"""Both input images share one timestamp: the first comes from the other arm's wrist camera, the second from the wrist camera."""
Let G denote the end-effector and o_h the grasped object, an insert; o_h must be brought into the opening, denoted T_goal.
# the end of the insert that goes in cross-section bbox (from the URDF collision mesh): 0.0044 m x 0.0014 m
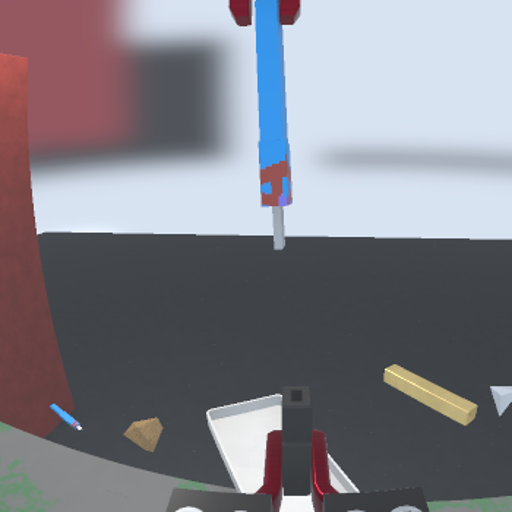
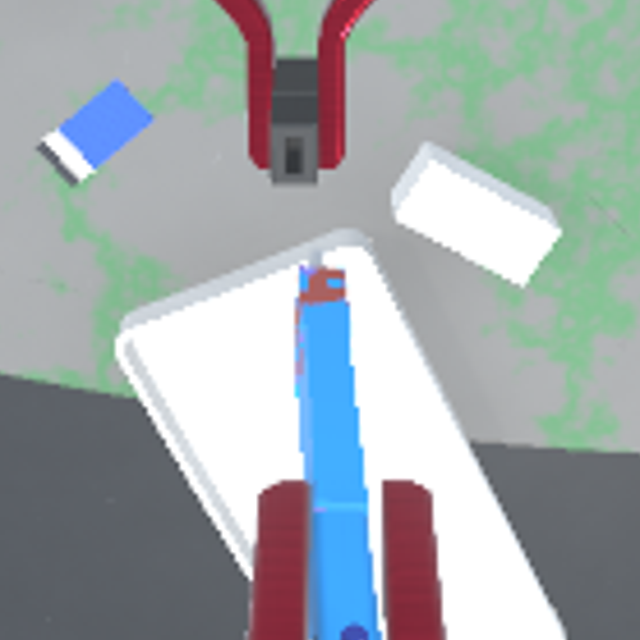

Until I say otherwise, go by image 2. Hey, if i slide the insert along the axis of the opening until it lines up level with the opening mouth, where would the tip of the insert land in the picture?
(318, 144)

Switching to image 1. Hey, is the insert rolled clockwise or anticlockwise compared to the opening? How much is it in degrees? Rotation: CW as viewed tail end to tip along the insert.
Hard to tell from this view: probably between 11 deg clockwise and 17 deg anticlockwise. A closer look or another angle would help.

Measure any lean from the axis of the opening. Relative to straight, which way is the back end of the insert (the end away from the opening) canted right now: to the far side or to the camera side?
Camera side

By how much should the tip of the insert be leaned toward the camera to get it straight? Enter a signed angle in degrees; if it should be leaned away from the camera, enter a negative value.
2°

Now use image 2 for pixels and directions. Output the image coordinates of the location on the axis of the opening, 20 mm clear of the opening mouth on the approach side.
(288, 233)

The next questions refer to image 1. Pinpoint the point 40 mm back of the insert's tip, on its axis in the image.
(269, 28)

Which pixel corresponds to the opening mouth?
(296, 395)

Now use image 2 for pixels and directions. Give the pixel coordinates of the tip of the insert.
(315, 266)

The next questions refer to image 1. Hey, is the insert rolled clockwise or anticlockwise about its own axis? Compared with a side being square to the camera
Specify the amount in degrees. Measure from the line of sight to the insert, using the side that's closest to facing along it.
Can't tell exactly from this view: probably between 13 deg clockwise and 15 deg anticlockwise. A closer look or another angle would help.

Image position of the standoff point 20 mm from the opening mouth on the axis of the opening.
(297, 299)

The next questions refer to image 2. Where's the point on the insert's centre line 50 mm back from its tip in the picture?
(341, 601)

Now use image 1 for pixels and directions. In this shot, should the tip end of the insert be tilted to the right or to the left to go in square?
It should be tilted to the left.

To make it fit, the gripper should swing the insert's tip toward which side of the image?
Left

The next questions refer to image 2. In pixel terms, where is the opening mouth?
(293, 155)

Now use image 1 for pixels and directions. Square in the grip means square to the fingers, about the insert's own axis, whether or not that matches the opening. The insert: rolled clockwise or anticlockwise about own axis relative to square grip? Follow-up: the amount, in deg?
Can't tell exactly from this view: probably between 28 deg clockwise and 0 deg. I'd look again from closer, or from another side.

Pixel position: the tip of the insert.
(279, 247)

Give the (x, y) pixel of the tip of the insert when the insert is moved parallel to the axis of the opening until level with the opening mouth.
(281, 398)

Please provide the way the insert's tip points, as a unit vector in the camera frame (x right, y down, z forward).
[0.05, 0.99, 0.12]

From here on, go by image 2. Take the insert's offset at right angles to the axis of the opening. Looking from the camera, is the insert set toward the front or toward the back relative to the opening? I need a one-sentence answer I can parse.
It is set toward the front.

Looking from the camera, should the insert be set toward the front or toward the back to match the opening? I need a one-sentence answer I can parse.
It should be set toward the back.

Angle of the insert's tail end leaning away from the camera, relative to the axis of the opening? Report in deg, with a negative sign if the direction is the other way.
-2

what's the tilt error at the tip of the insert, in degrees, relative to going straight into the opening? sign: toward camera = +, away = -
-2°

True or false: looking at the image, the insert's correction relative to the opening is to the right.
False

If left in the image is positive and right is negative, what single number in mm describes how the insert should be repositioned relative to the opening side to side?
+3.0 mm
